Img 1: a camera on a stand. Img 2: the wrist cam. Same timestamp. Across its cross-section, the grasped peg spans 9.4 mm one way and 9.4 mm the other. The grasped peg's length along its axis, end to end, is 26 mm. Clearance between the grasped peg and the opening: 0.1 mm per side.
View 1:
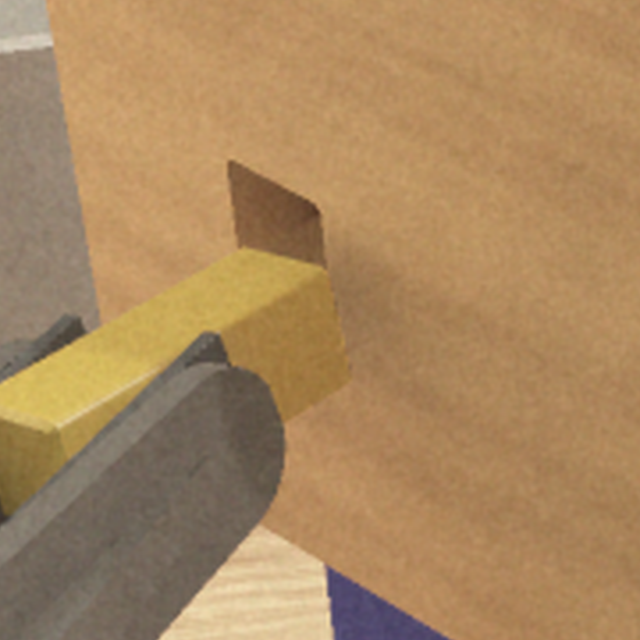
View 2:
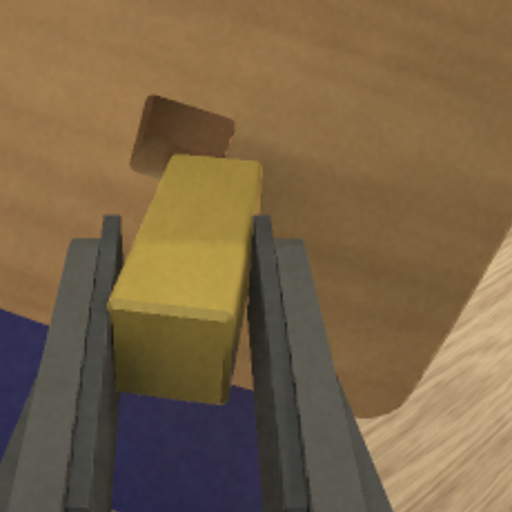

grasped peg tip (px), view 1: [301, 312]
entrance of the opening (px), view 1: [278, 235]
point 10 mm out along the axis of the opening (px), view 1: [179, 301]
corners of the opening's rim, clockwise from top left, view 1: [225, 155], [320, 206], [332, 315], [239, 264]
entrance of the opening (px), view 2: [181, 145]
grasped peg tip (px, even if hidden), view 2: [215, 196]
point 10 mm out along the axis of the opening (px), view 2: [161, 196]
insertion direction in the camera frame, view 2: [0.18, -0.43, 0.88]
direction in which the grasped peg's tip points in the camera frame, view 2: [0.17, -0.37, 0.91]
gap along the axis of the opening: 0.31 cm
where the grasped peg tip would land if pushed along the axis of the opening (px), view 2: [219, 181]
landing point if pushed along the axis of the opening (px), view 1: [330, 292]
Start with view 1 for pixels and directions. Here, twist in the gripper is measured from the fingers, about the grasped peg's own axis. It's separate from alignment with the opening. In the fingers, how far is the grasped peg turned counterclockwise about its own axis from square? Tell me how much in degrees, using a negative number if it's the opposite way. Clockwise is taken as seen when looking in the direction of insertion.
-1
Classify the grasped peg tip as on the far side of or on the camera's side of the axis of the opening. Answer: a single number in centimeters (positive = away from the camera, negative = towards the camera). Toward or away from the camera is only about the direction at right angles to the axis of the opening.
-0.16
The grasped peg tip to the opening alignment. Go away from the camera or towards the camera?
away
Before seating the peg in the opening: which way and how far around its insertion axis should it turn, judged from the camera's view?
clockwise 14°
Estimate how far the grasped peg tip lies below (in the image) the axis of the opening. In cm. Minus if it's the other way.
+0.54
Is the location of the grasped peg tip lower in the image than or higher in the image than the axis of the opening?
lower
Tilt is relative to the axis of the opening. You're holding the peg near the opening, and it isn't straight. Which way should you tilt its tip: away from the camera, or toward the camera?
toward
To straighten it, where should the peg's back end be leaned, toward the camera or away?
It should be leaned away from the camera.
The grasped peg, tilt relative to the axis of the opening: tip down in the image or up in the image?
down
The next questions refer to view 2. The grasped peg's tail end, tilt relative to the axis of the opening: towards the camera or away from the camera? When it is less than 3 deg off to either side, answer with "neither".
towards
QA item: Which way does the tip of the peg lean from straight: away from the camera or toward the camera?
The tip leans 4° away from the camera.
